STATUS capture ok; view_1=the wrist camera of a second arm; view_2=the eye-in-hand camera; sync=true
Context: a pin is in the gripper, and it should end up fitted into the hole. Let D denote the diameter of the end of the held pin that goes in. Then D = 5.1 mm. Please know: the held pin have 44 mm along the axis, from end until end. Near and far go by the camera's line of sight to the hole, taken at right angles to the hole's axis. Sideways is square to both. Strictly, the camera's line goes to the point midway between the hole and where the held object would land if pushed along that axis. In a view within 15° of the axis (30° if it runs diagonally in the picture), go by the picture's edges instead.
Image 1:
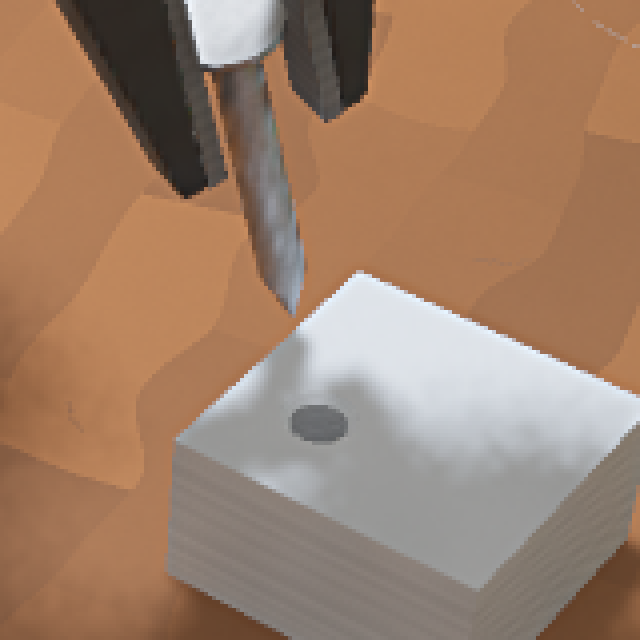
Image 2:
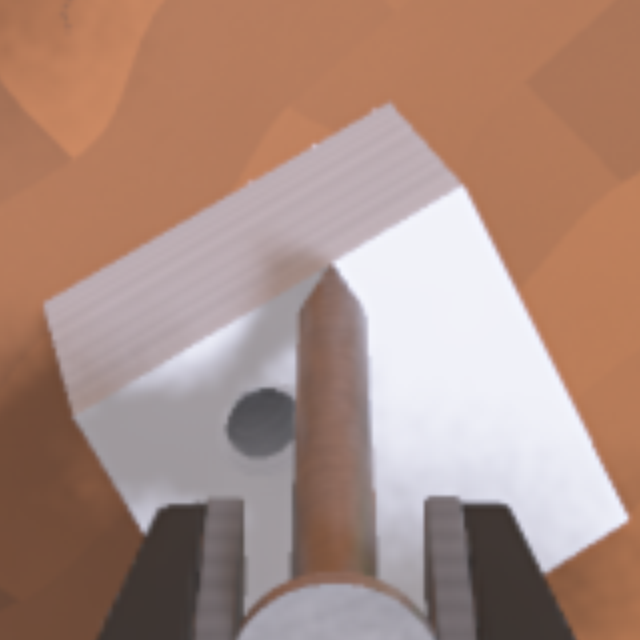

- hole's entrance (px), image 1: (319,417)
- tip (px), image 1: (292,313)
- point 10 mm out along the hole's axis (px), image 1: (327,343)
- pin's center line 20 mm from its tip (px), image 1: (264,189)
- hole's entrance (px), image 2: (266,429)
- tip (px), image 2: (332,269)
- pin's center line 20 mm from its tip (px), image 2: (333,417)
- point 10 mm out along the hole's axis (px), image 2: (299,499)
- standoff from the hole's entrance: 0.2 cm
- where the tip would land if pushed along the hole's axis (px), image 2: (325,259)
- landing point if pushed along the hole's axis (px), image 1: (291,326)

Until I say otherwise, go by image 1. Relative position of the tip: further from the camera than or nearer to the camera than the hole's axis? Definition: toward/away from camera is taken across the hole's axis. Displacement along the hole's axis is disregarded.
further

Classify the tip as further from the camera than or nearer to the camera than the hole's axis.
further

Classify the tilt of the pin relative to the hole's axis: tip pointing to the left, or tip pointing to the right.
right

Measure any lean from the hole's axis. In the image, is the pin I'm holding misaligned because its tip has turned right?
Yes

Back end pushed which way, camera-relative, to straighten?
Away from the camera.

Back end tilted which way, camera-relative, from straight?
Toward the camera.

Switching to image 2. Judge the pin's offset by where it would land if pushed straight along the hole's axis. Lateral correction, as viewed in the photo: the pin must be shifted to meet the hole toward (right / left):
Left
